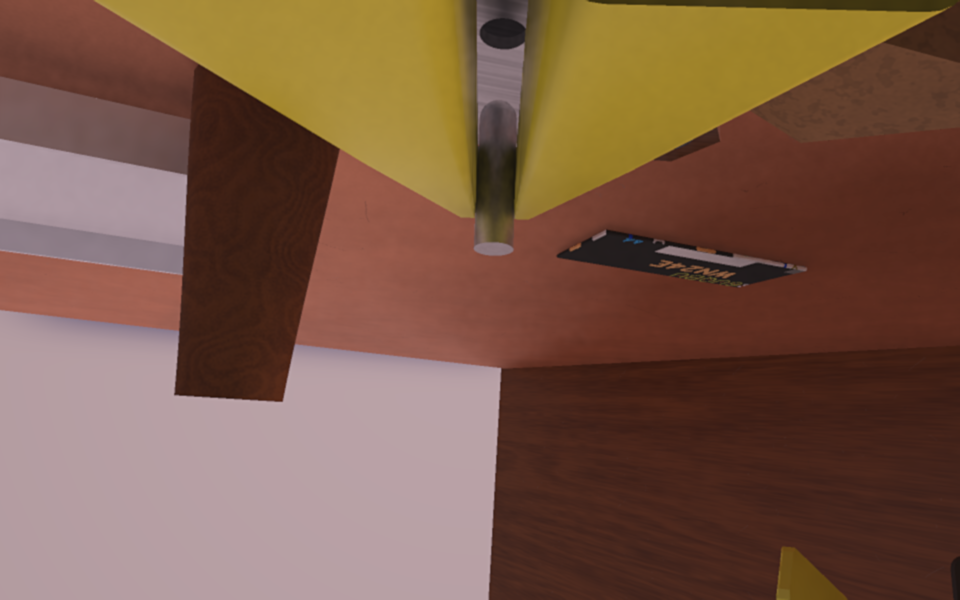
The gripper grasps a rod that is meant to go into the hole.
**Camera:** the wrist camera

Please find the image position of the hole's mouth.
(503, 34)
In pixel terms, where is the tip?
(498, 103)
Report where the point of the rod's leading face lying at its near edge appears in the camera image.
(499, 98)
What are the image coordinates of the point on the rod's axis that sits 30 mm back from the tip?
(493, 244)
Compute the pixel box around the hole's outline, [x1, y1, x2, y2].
[479, 18, 527, 49]
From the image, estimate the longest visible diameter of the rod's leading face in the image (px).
17 px
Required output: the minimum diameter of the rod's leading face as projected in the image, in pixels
10 px
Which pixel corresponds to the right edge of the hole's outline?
(527, 35)
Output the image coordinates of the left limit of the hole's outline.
(479, 33)
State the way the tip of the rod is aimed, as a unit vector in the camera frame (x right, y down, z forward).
[0.04, -0.97, 0.25]
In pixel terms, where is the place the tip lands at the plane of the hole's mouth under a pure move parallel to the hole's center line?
(500, 70)
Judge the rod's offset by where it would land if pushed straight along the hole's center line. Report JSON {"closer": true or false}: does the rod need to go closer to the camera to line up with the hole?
{"closer": true}
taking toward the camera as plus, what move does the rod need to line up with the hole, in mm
+11.3 mm
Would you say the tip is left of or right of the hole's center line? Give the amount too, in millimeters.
left, 0.1 mm
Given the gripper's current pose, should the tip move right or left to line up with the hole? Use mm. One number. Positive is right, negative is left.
0.1
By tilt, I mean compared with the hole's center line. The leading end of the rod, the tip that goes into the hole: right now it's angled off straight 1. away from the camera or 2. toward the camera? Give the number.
1
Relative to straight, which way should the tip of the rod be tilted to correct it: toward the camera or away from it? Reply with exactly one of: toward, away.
toward
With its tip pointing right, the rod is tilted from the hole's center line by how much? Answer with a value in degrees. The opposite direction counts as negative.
-1
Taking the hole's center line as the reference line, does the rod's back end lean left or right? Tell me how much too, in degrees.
right, 1°
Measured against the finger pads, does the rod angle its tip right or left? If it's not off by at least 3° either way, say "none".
none
